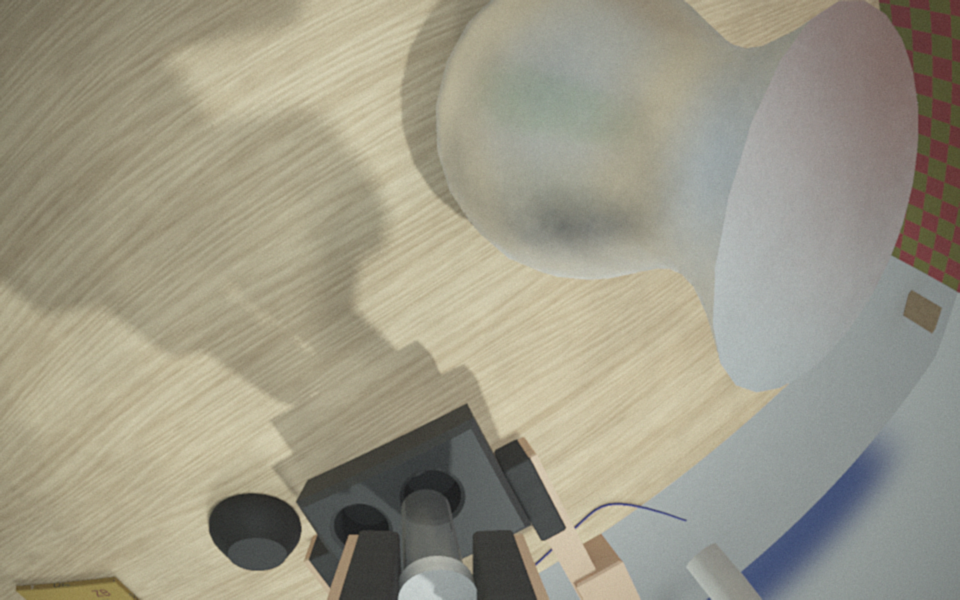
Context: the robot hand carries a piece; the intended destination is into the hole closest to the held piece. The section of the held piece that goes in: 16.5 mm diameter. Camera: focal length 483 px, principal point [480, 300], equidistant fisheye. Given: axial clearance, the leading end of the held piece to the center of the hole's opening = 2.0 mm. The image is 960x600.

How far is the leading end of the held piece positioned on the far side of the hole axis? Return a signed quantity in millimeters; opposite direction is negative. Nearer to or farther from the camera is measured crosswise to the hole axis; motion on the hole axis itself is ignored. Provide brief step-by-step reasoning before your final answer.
Tip at [425, 509], hole at [432, 497]
Gap along the axis ≈ 2.0 mm
Pushed straight in, it lands at [425, 506]
Its miss has a component of 8.7 px to the far side
Scale that way ≈ 2.57 px/mm
Offset = 8.7 / 2.57 = 3.4 mm
So: 3.4

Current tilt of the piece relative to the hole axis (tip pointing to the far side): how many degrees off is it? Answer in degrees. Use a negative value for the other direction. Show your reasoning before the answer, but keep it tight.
If it were straight, the piece would be seen about 27° from end-on
It's seen about 29° from end-on
Its rear end leans 29 - 27 = 2° to the far side, so its tip points to the near side
So: -2

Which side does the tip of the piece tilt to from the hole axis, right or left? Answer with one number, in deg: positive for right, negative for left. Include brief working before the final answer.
Tip at [425, 509]
30 mm back along its center line: [432, 558]
If it were straight, that would be at [428, 554]
The difference has a component of 3.7 px right
At about 3.54 px/mm, that's 3.7 / 3.54 = 1.0 mm
Its rear end leans asin(1.0 / 30) = 2° that way, so its tip points left
So: -2

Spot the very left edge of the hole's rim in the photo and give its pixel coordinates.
[403, 498]

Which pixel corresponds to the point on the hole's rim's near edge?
[430, 471]

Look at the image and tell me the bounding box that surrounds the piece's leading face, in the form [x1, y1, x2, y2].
[403, 490, 447, 527]

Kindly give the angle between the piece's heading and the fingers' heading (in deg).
6 degrees

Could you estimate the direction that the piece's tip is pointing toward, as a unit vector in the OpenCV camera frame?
[-0.16, -0.08, 0.98]

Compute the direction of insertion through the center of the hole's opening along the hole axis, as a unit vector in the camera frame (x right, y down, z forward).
[-0.13, -0.03, 0.99]
